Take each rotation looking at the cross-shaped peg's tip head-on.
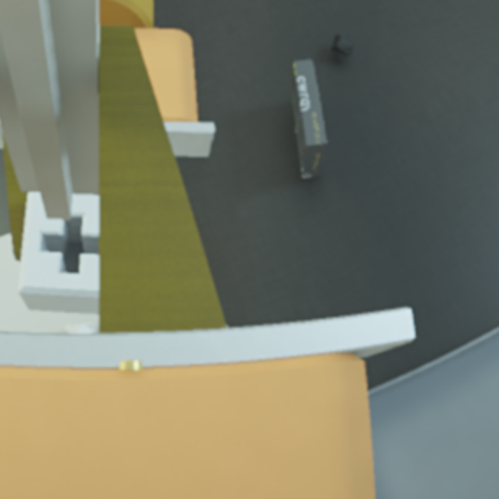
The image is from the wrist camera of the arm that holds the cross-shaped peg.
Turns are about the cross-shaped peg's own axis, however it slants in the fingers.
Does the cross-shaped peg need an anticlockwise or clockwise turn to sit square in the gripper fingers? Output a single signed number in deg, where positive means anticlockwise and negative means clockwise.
-3
